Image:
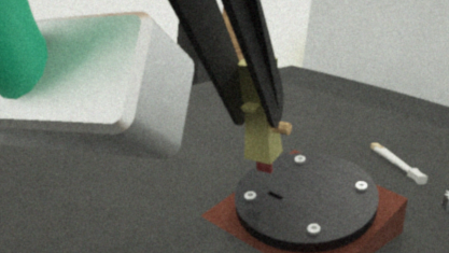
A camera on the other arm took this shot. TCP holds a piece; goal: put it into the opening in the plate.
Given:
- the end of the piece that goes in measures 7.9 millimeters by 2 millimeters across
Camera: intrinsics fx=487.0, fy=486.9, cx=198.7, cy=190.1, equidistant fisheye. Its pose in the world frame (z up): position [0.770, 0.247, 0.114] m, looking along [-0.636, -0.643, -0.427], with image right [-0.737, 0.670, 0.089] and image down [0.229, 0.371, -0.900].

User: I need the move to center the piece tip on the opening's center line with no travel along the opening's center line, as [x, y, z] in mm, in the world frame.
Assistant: [0.8, 6.7, -0.2]
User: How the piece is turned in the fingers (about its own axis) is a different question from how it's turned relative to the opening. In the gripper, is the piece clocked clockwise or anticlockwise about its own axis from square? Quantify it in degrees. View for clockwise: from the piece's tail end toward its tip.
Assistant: Clockwise, 13°
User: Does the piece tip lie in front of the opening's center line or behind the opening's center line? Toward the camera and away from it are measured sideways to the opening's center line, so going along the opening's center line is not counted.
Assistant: Behind
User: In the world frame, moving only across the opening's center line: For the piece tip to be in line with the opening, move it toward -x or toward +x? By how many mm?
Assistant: +x, 0.8 mm
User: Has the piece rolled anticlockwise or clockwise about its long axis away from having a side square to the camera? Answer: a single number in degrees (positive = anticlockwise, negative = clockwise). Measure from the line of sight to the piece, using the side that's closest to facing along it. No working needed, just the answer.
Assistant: -30
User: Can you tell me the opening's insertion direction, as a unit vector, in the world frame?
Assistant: [-0.30, 0.00, -0.96]
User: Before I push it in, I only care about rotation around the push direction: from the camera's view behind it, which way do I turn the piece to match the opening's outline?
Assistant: Clockwise
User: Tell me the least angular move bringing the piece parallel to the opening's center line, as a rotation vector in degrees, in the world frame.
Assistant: [-1, 1, 0]
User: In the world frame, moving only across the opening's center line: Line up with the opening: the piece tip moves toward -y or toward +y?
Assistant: +y
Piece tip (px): (264, 171)
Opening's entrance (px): (275, 195)
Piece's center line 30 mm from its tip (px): (260, 114)
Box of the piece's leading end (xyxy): [256, 168, 273, 174]
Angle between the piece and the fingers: 32°
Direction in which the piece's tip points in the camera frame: [0.13, 0.81, 0.57]
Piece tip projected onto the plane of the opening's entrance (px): (265, 189)
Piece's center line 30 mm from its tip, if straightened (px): (260, 115)
